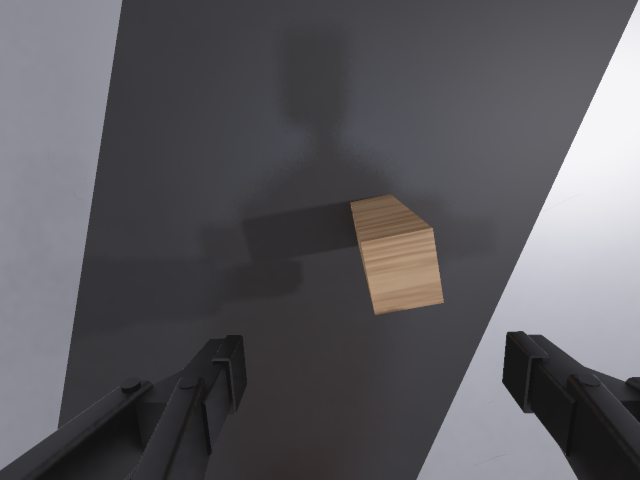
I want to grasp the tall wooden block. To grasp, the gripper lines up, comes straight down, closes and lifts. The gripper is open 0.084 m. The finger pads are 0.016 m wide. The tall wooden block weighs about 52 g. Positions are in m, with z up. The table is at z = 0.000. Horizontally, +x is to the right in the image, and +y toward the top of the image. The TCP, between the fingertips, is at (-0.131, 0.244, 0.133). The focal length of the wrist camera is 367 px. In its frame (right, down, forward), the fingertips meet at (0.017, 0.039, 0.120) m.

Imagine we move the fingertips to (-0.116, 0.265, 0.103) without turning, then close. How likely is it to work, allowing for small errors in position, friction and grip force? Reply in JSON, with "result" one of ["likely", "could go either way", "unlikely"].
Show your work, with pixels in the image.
Open fingertips: (297, 270) and (514, 265)
Their height above the table: 0.103 m
Way in: clear.
The fingers overlap it by 0.004 m from their tips.
Width at the pads: 0.030 m
Once gripped, the pads press on it head-on.
Weight: about 52 g
Center of mass: (384, 239), 0.000 m horizontally from the middle of where it's gripped
The pads can hold that.
Answer: {"result": "likely"}

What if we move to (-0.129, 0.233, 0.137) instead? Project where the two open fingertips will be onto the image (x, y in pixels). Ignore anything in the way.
(251, 396) and (511, 394)

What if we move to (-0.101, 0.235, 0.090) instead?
(335, 325) and (526, 323)
